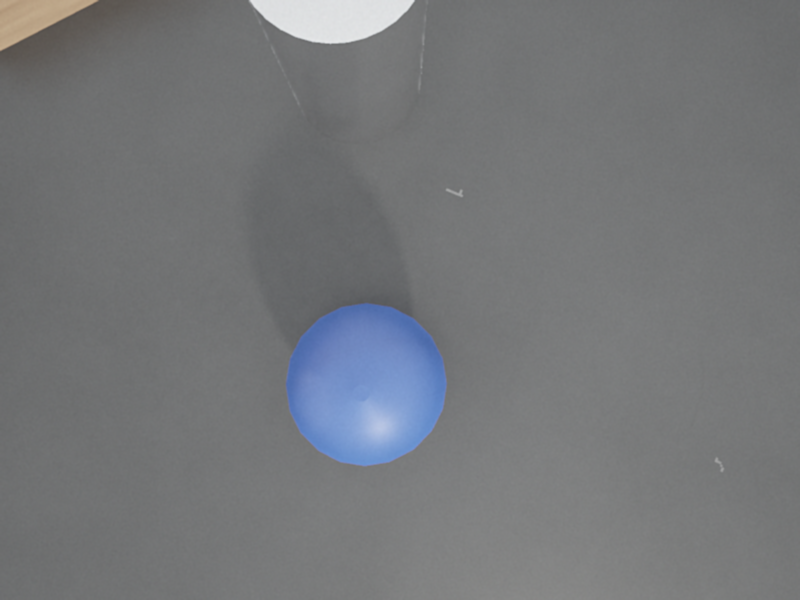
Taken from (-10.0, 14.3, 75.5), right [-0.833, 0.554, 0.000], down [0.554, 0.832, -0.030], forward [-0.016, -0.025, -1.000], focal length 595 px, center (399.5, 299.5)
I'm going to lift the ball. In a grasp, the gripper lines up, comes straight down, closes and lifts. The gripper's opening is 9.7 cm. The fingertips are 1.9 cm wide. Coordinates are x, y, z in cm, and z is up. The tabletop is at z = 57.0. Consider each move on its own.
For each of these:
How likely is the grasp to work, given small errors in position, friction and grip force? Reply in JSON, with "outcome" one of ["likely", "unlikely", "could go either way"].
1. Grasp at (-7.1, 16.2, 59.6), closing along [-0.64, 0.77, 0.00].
{"outcome": "could go either way"}
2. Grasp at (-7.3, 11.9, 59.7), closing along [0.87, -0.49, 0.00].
{"outcome": "unlikely"}
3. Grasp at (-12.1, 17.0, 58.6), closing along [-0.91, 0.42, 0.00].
{"outcome": "unlikely"}
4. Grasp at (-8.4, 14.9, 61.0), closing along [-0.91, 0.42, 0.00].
{"outcome": "unlikely"}
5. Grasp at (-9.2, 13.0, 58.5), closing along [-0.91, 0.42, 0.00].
{"outcome": "unlikely"}
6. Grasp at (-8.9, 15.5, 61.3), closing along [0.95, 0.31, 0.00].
{"outcome": "unlikely"}
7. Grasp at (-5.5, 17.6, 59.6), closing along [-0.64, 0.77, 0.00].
{"outcome": "unlikely"}
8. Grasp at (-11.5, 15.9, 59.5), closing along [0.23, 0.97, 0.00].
{"outcome": "unlikely"}
